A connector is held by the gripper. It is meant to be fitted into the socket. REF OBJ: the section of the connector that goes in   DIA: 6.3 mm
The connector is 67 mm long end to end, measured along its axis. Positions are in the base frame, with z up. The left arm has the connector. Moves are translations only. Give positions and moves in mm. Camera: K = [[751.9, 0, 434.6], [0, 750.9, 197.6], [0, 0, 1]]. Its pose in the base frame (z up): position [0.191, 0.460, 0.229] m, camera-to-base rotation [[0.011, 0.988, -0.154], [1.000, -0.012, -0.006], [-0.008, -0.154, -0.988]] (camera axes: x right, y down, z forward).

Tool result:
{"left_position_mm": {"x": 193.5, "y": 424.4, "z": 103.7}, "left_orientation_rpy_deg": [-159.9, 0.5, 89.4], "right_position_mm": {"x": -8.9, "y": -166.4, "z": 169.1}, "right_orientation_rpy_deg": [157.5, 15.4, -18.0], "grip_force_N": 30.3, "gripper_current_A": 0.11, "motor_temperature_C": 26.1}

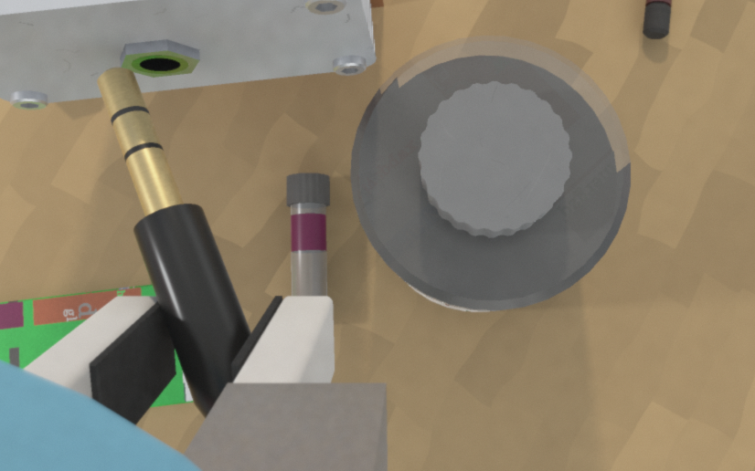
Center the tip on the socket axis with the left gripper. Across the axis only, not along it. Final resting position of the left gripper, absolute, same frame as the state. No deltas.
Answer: {"x": 192.8, "y": 430.9, "z": 99.1}
